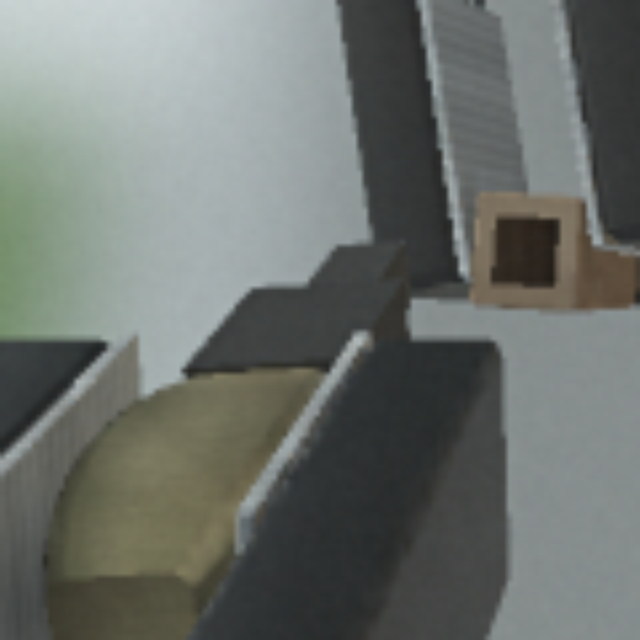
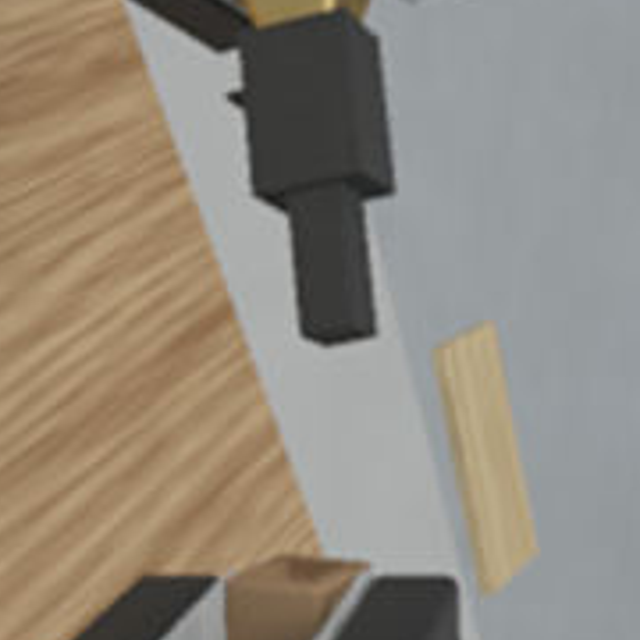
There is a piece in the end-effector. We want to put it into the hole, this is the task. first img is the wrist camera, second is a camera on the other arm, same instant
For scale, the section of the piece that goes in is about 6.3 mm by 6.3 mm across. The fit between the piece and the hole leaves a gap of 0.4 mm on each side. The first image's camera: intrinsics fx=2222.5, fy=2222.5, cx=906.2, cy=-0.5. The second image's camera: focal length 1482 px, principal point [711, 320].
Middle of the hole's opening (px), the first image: [525, 251]
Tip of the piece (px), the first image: [374, 274]
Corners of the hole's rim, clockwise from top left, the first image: [495, 214], [560, 218], [555, 288], [490, 284]
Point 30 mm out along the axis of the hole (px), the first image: [392, 252]
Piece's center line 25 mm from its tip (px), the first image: [307, 371]
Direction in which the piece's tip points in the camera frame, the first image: [-0.02, -0.19, 0.98]
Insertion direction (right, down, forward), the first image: [0.23, 0.11, 0.97]
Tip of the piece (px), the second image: [339, 338]
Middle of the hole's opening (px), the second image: [299, 570]
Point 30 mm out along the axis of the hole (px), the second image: [295, 294]
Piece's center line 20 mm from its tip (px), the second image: [322, 163]
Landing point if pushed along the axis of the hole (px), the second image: [342, 568]
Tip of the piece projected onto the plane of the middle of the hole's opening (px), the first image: [488, 271]
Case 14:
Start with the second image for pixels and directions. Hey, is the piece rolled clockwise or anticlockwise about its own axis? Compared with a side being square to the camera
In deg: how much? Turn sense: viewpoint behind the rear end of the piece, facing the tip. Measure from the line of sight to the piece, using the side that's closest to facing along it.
Unclear from this view: somewhere between 44 degrees clockwise and 16 degrees clockwise. I'd look again from closer, or from another side.
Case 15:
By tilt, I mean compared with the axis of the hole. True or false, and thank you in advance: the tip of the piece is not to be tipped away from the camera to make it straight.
False
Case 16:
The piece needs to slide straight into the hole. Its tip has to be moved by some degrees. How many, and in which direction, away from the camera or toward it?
22 degrees, away from the camera.
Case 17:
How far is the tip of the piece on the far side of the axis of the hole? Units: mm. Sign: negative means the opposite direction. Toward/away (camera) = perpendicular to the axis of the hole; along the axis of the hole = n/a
0.0
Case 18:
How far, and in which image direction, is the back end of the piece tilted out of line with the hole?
4° to the left
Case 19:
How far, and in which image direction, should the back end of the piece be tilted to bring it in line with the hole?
4° to the right
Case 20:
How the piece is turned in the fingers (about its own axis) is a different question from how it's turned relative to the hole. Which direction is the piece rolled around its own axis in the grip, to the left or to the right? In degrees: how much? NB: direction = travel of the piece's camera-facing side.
3 degrees right
